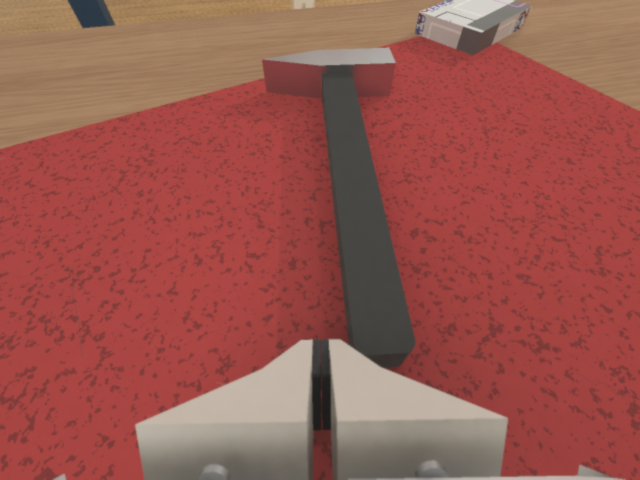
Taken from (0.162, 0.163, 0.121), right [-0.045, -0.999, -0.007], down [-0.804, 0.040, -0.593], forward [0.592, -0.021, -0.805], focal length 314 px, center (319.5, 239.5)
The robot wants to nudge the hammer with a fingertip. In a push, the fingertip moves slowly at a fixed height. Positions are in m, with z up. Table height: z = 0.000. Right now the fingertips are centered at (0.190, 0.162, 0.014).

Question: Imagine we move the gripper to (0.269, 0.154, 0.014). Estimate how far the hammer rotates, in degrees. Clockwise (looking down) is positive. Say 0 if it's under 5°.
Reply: 0
